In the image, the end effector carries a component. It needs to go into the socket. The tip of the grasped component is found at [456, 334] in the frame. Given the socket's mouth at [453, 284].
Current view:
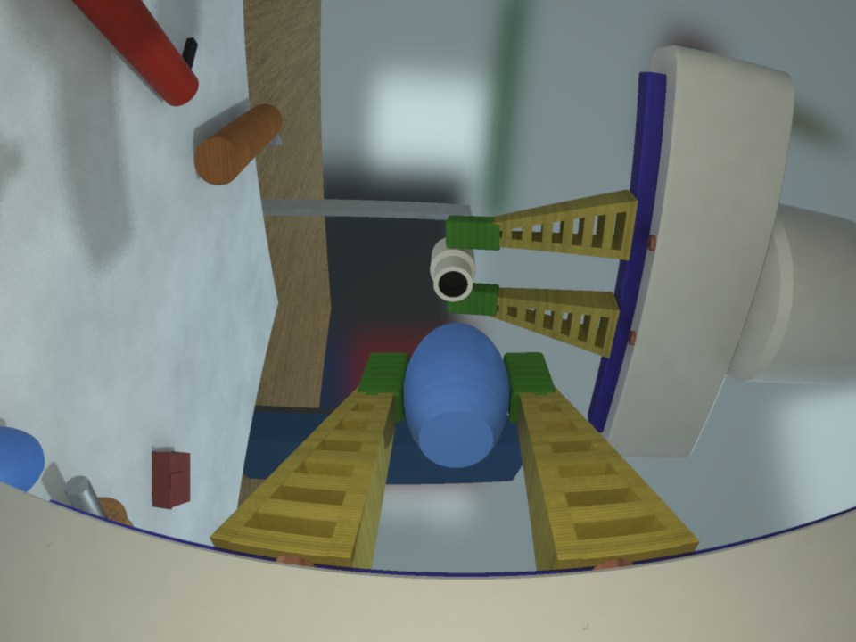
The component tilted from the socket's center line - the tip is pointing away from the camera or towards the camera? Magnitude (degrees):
away, 7.2°
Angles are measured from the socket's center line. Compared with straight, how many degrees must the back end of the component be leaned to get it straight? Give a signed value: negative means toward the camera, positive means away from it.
+7.2°
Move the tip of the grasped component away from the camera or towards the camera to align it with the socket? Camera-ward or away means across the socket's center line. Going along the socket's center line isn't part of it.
towards
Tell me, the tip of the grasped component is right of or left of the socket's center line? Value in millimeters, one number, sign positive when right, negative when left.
+0.9
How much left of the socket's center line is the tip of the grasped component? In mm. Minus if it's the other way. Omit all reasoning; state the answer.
-0.9
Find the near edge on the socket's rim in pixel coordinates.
[452, 271]
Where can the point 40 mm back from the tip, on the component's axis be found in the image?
[456, 431]
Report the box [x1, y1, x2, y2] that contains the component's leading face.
[444, 323, 468, 345]
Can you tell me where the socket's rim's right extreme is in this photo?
[467, 284]
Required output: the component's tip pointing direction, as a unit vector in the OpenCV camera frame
[0.06, -0.41, 0.91]
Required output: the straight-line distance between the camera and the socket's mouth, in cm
13.6 cm
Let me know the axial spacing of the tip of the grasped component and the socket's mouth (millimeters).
26.2 mm
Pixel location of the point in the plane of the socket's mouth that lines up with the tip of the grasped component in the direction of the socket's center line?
[456, 288]
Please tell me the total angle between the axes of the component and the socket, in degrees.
7.2°
